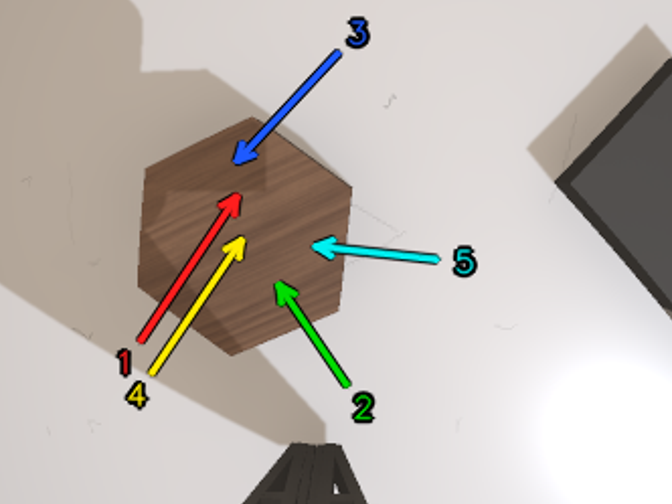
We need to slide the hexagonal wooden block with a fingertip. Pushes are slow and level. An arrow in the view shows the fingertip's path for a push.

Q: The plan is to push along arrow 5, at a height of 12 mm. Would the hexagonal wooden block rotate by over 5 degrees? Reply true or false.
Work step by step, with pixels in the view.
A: The push goes from [436, 259] to [316, 246].
In the view, it goes mostly left.
The center of mass is at [247, 235]. Projected to the push's height, it's at [243, 236].
The push's line passes through the center of mass.
Pushing left, through the center of mass, slides it with almost no turn.
Answer: false
